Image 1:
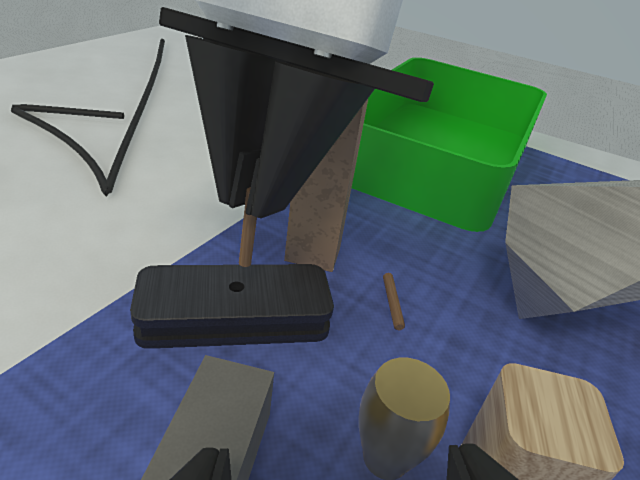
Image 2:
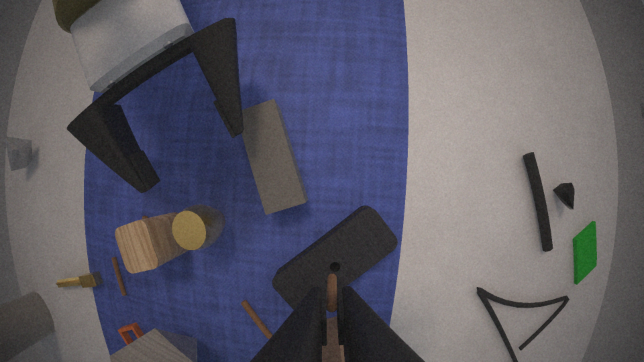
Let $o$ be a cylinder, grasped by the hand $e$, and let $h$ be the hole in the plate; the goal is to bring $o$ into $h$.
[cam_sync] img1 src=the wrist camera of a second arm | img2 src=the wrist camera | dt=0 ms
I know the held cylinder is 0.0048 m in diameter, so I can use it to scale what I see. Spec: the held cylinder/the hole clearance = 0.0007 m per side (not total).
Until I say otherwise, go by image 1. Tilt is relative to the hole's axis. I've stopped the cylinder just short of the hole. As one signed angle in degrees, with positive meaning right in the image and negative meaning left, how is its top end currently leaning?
3.3°
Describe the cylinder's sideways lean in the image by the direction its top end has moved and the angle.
Right, 3.3°
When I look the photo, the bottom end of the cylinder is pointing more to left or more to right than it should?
left
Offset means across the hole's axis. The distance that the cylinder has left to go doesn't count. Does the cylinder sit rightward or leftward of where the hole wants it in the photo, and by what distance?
Rightward, 2.8 mm
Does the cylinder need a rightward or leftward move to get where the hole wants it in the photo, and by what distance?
Leftward, 2.8 mm
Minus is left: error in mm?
2.8 mm
